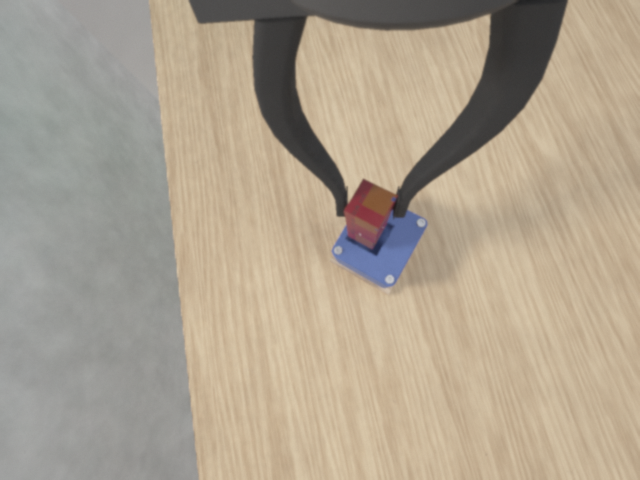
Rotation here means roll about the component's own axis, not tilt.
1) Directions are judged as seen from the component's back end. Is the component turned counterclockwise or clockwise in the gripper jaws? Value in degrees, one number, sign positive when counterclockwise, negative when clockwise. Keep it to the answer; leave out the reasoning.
-28
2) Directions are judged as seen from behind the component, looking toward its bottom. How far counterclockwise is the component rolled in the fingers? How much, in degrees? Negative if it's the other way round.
-28
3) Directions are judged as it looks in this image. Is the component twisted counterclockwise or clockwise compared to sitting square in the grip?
Clockwise
